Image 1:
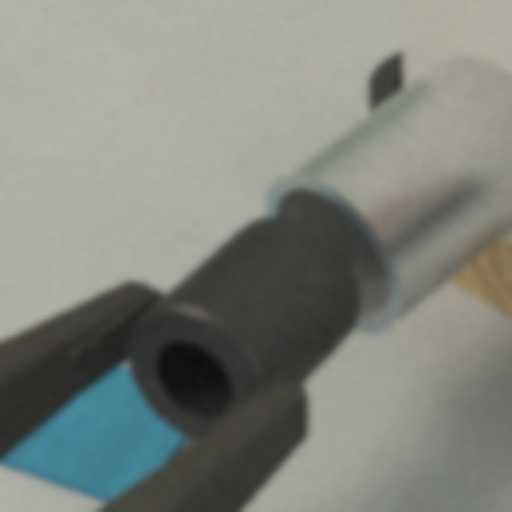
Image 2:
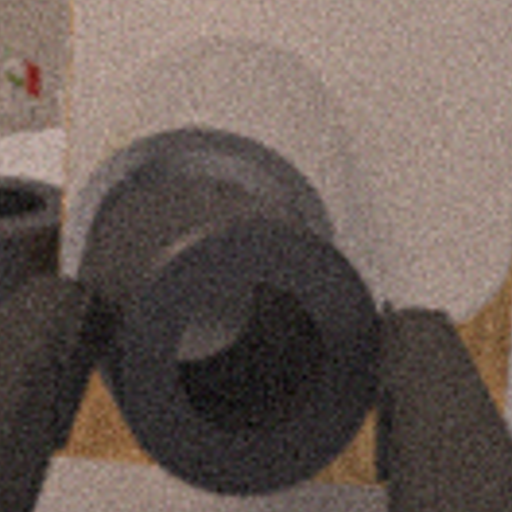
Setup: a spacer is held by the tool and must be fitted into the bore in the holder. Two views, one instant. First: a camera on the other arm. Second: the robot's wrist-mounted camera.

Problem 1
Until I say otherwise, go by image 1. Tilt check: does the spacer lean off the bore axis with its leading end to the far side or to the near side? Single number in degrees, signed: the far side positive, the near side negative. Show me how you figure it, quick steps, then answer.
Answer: If it were straight, the spacer would be seen about 61° from end-on
It's seen about 42° from end-on
Its tail end leans 61 - 42 = 19° to the near side, so its leading end points to the far side
Final answer: 19
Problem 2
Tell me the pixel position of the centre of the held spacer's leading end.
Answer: [292, 285]
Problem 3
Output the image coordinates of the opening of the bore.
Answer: [331, 255]
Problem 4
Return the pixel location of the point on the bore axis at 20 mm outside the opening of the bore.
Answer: [225, 335]
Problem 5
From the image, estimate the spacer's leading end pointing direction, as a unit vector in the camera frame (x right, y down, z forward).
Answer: [0.47, -0.51, 0.72]
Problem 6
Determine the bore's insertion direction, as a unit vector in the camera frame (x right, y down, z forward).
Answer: [0.69, -0.56, 0.46]
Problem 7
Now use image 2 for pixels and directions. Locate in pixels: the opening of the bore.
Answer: [199, 262]
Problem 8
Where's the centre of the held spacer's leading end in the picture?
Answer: [191, 295]
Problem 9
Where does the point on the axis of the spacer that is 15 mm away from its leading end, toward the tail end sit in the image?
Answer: [225, 331]
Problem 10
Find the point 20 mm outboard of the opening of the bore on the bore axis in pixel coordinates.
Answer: [174, 354]
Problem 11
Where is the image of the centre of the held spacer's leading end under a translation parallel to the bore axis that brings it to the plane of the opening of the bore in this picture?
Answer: [199, 262]
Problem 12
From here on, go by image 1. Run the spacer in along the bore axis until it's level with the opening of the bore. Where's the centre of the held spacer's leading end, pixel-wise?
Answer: [331, 255]
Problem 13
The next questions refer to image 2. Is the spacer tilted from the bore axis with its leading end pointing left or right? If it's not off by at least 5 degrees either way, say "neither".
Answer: left
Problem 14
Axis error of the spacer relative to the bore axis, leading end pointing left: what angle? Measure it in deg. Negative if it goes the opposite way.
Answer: 13
